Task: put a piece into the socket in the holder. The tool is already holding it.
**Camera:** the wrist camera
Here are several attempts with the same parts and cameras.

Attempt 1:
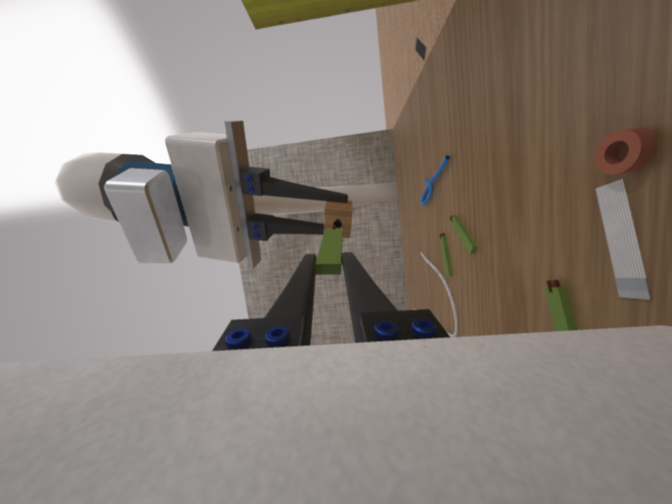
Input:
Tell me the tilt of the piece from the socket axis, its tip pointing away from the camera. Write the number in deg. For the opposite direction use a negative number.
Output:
9
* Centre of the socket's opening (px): x=337, y=224
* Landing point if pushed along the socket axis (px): x=335, y=223

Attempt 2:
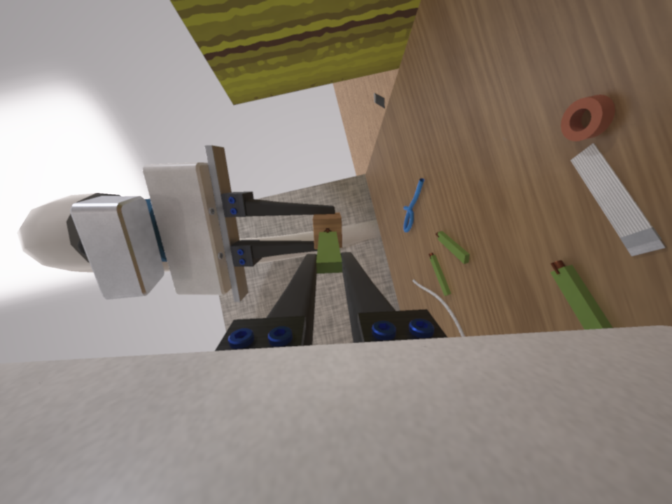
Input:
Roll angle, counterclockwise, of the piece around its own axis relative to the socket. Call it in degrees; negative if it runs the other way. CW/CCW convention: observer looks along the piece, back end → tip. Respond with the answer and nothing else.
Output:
0
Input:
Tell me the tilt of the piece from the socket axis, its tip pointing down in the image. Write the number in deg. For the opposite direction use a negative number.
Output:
0
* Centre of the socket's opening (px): x=327, y=233
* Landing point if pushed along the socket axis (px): x=327, y=233

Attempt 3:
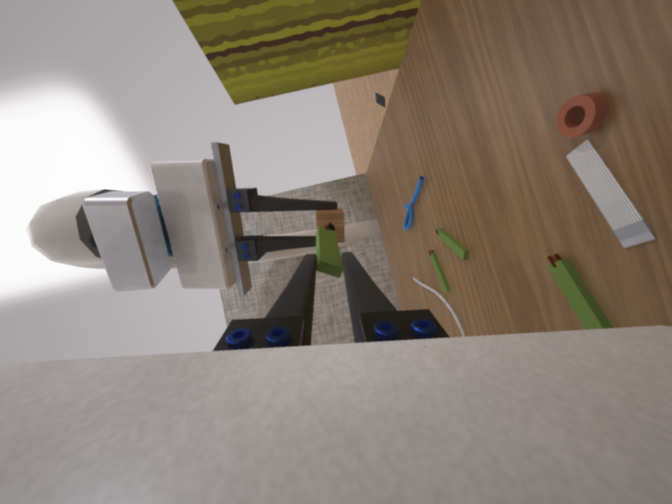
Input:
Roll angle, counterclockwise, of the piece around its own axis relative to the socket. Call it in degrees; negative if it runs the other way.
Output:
-23
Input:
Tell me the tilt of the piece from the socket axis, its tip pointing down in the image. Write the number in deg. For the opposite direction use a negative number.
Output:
-3
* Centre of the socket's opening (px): x=330, y=228
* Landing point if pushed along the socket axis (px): x=325, y=228

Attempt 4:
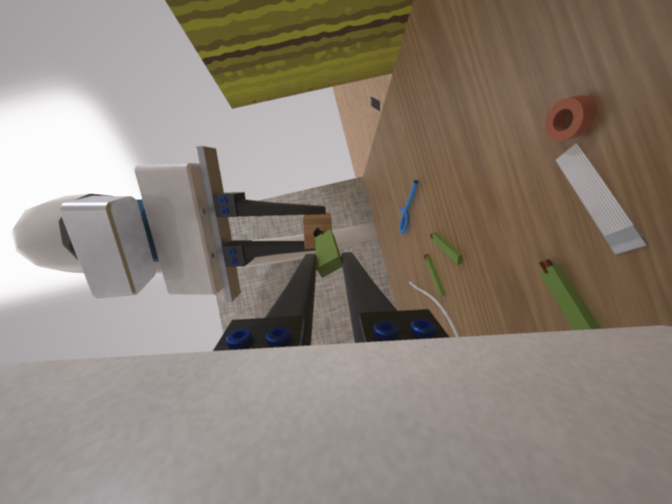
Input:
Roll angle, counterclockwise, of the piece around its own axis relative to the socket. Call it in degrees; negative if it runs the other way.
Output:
27
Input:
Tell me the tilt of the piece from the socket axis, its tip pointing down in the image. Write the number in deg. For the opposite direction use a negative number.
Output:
0
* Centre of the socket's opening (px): x=317, y=233
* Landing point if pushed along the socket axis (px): x=324, y=234

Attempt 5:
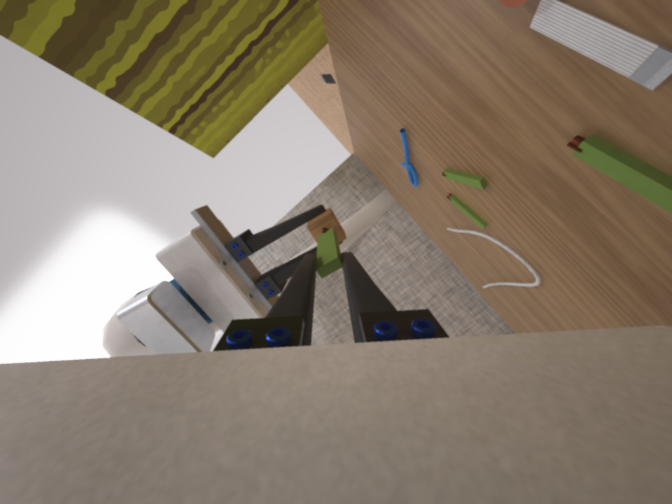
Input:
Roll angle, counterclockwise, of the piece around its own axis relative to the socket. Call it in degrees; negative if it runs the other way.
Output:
0
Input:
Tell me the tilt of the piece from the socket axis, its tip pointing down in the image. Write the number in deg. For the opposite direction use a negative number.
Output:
0
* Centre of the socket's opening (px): x=326, y=232
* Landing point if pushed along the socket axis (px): x=327, y=232

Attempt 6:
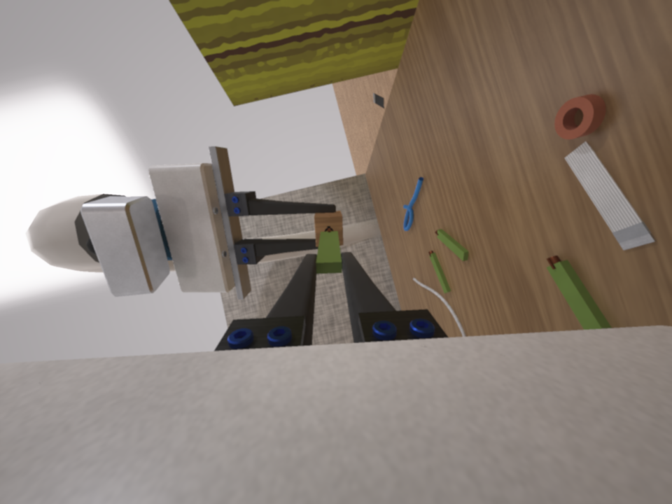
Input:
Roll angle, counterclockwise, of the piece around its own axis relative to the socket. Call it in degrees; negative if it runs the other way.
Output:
0
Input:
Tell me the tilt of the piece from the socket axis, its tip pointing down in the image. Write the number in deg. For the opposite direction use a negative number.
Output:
0
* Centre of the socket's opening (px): x=329, y=231
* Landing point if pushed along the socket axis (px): x=329, y=231

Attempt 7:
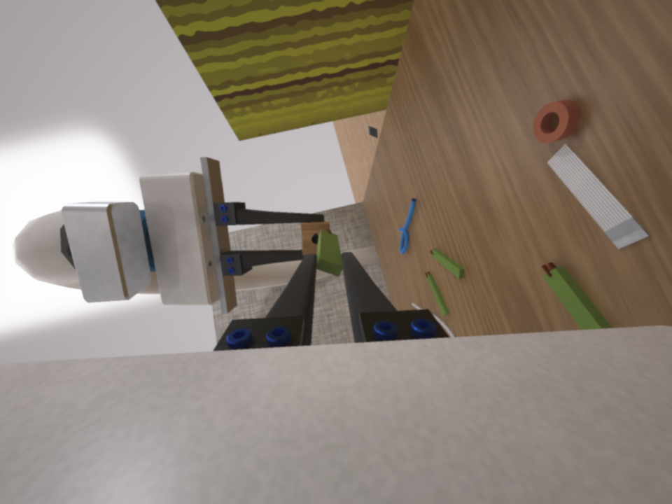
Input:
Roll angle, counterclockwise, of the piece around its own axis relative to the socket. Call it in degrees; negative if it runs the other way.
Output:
-24
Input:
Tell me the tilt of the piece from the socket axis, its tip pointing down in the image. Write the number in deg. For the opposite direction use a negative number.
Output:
-8
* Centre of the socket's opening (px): x=315, y=239
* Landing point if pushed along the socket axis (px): x=327, y=233

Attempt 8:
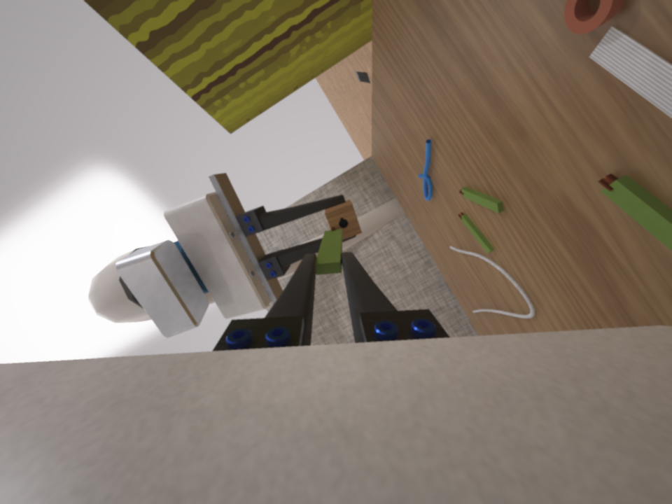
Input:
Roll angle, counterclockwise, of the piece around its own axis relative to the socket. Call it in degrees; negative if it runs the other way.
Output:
-13
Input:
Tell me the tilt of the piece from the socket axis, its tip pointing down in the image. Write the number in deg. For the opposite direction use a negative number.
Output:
-1
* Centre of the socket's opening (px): x=343, y=223
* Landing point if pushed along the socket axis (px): x=334, y=231
